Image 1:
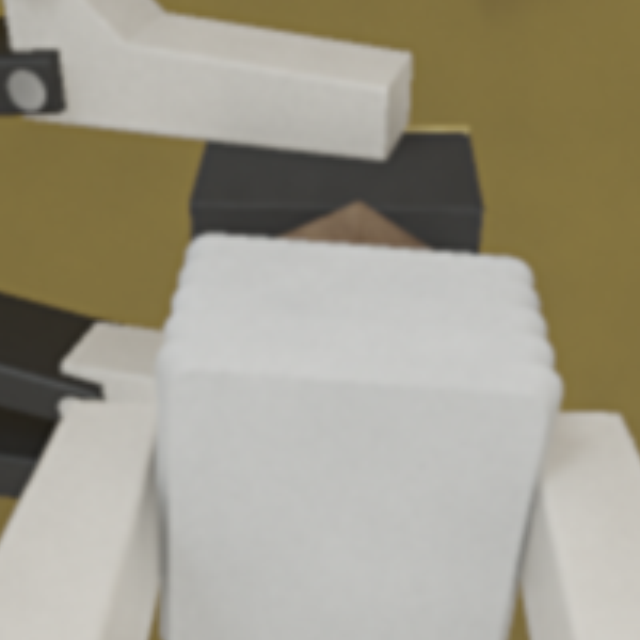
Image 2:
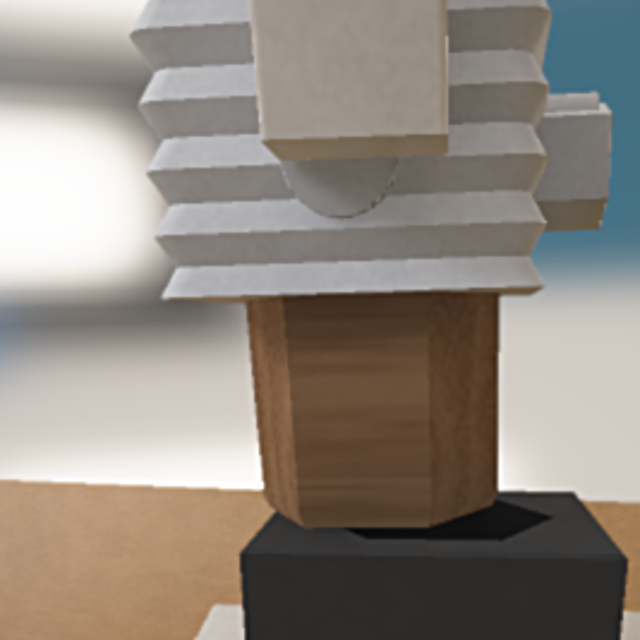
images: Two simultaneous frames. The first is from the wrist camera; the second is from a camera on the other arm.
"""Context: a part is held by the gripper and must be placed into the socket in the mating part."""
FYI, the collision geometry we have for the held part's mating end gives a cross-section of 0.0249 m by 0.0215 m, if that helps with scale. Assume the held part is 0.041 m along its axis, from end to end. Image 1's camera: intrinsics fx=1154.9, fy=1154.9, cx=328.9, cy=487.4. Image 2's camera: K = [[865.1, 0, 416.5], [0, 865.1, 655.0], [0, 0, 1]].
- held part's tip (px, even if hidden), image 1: [349, 305]
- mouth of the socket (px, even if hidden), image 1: [334, 348]
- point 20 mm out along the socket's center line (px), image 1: [330, 452]
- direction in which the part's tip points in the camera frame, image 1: [0.02, -0.58, 0.81]
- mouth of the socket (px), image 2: [433, 515]
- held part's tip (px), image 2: [379, 505]
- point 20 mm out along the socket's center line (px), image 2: [437, 308]
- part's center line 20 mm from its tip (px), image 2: [371, 301]
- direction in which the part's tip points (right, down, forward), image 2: [0.03, 0.93, 0.36]
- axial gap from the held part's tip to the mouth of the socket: 0.6 mm
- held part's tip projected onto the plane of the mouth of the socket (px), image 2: [379, 511]
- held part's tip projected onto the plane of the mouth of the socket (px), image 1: [349, 303]
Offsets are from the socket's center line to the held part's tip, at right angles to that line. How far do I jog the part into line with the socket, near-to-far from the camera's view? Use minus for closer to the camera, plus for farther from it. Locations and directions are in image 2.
-1.8 mm
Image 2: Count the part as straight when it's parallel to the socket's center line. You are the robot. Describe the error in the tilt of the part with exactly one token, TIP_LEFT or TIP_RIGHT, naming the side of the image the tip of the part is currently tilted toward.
TIP_RIGHT
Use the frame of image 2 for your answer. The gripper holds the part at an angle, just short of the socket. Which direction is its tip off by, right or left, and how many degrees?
Right, 2 degrees
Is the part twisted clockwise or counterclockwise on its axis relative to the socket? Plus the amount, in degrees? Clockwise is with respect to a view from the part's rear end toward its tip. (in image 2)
4° clockwise
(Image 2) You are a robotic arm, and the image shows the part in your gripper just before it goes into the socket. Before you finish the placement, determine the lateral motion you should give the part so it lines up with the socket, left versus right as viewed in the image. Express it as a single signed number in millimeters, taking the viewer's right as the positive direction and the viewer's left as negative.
+5.7 mm
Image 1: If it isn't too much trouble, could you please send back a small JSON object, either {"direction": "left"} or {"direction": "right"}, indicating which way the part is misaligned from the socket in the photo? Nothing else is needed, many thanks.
{"direction": "right"}
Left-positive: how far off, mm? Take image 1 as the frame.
-1.5 mm
